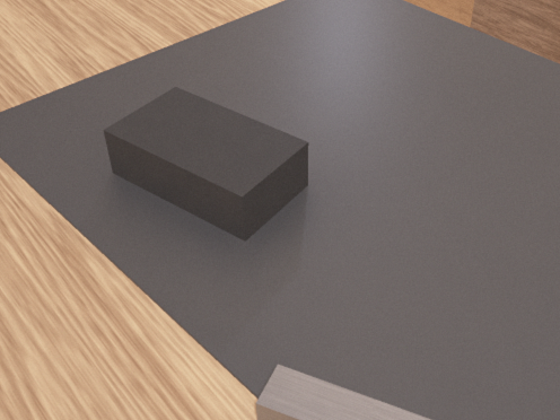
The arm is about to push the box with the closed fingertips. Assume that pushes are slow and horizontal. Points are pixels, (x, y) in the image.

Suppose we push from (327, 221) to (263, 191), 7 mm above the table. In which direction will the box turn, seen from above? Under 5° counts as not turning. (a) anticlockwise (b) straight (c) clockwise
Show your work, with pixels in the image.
In the image, it goes mostly left.
The center of mass is at (207, 158). Projected to the push's height, it's at (208, 165).
The push's line passes through the center of mass.
Pushing left, through the center of mass, slides it with almost no turn.
Answer: b
